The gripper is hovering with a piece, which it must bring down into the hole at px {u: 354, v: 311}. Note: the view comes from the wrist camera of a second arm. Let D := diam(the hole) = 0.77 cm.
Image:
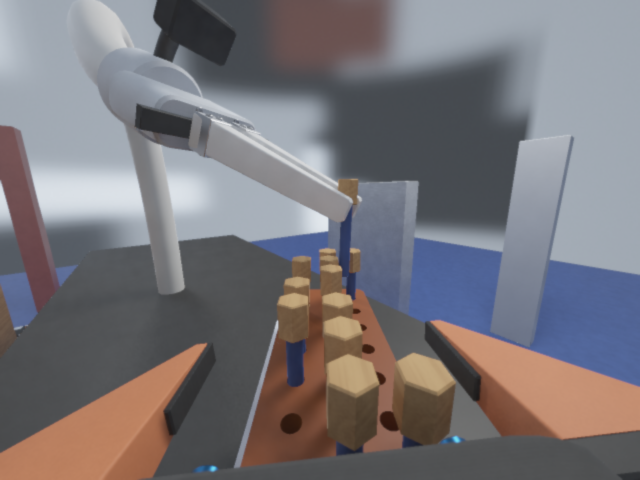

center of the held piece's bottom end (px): x=343, y=275
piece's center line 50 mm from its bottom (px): x=347, y=198
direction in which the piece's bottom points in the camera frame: [-0.02, 0.98, 0.21]
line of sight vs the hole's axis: 62 degrees
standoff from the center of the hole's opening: 24.0 mm
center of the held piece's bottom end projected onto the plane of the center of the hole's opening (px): x=343, y=308
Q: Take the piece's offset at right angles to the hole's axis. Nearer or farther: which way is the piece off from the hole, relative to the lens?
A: Farther
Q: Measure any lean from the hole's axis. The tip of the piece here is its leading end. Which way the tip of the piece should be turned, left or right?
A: It should be turned to the right.
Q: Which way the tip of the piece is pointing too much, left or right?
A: It points too much to the left.
